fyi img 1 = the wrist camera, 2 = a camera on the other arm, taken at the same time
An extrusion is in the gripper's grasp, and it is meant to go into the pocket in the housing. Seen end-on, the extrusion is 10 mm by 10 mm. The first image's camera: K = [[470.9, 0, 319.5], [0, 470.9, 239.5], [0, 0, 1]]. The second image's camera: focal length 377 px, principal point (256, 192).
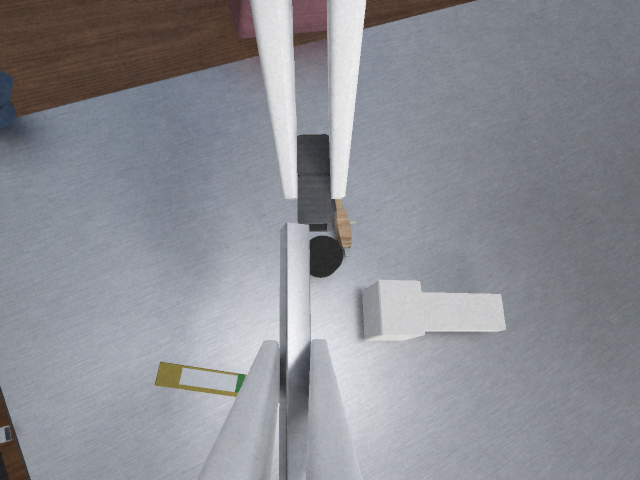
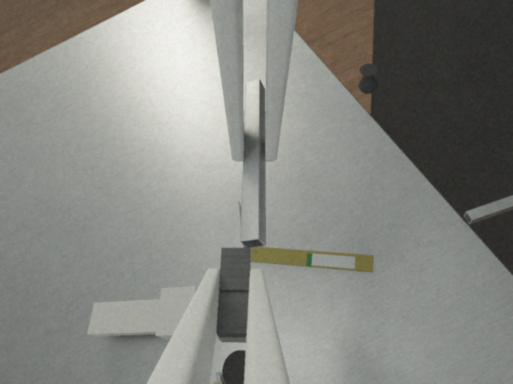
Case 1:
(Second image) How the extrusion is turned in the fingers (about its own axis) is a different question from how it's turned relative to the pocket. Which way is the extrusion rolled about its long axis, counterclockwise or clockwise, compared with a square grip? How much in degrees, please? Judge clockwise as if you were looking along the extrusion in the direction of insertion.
Clockwise, 21°

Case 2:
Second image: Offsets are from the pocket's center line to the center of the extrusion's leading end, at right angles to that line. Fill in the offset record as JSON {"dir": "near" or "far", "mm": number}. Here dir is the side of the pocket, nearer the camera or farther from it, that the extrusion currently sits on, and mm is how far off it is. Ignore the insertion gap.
{"dir": "near", "mm": 7.9}

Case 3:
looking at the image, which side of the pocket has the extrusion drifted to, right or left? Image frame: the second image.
right

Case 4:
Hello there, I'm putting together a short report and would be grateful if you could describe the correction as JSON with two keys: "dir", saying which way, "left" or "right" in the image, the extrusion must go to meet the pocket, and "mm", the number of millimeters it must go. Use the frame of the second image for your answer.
{"dir": "left", "mm": 8.1}

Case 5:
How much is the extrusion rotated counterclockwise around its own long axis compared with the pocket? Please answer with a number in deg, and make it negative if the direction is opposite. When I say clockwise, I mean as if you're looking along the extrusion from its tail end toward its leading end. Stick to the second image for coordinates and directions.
-21

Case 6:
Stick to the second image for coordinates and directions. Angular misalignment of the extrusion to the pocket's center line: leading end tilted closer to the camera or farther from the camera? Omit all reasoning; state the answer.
Farther

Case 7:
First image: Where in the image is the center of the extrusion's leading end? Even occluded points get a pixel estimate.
(294, 227)

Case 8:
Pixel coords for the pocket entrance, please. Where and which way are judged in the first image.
(315, 227)

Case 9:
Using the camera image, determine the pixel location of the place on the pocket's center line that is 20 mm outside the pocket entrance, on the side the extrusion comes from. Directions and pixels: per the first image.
(315, 273)

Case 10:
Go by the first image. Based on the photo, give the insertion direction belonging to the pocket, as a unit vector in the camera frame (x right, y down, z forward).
[-0.02, -0.97, 0.26]

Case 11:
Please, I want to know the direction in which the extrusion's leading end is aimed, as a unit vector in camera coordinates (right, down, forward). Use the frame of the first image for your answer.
[-0.02, -0.96, 0.29]

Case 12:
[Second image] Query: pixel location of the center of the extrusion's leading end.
(253, 243)

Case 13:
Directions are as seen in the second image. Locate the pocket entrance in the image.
(236, 253)

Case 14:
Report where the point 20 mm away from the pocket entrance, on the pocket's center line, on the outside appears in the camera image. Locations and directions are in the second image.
(238, 218)

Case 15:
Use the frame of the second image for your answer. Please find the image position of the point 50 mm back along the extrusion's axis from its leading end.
(254, 159)

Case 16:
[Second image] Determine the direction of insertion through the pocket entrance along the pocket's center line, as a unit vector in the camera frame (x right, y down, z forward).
[-0.01, 0.85, -0.53]

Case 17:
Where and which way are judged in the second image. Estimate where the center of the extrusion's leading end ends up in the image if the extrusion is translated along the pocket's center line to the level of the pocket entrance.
(253, 247)

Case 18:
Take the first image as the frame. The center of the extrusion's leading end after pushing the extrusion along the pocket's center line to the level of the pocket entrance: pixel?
(294, 222)

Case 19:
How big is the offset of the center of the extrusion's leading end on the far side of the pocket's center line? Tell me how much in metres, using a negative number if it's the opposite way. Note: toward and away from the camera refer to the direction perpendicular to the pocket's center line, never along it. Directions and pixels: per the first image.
-0.0072

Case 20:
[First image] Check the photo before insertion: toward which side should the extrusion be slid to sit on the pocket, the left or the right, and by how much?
The right, 8.7 mm

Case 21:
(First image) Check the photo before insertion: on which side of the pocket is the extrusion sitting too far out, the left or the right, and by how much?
The left, 8.7 mm
